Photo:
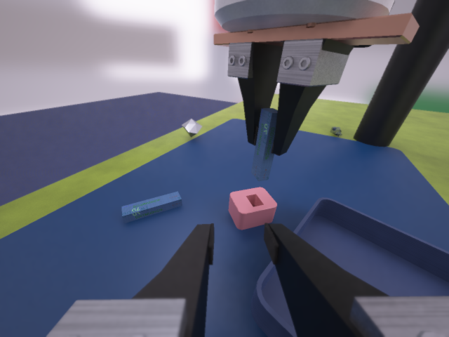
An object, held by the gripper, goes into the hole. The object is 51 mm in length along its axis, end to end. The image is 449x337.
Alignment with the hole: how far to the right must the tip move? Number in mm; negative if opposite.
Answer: -0.1
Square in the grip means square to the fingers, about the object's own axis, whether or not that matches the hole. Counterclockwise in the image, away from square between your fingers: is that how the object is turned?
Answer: No
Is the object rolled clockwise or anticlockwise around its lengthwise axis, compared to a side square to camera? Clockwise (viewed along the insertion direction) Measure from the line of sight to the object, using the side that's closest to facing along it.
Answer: Anticlockwise
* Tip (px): (259, 176)
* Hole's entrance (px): (254, 200)
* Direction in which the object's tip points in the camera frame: [-0.05, 0.84, 0.54]
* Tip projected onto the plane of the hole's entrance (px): (254, 200)
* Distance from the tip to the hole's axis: 0.1 mm
